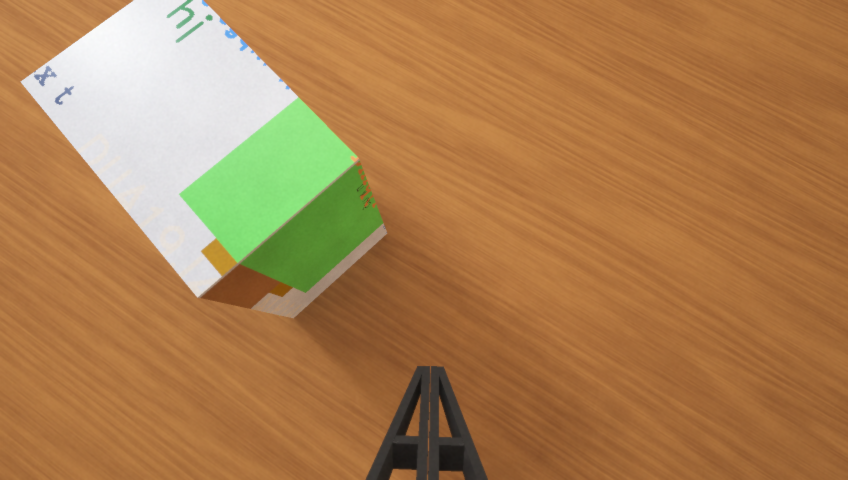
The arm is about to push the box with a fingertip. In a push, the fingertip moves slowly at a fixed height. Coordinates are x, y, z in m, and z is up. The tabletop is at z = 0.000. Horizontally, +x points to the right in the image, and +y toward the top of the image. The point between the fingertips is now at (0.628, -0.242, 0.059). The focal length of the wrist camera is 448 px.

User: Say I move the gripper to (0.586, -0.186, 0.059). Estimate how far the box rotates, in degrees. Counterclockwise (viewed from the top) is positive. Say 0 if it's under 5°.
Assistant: 6
